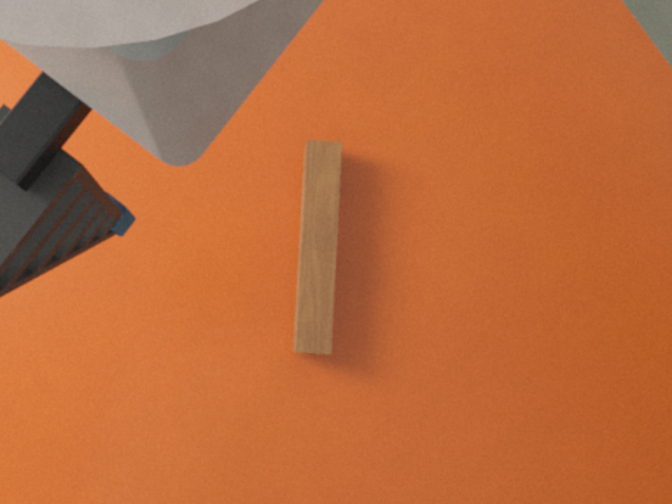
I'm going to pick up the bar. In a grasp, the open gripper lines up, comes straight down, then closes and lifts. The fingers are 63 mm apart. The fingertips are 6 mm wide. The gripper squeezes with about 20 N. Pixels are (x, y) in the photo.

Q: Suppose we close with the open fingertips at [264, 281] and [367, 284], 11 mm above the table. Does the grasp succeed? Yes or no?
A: Yes
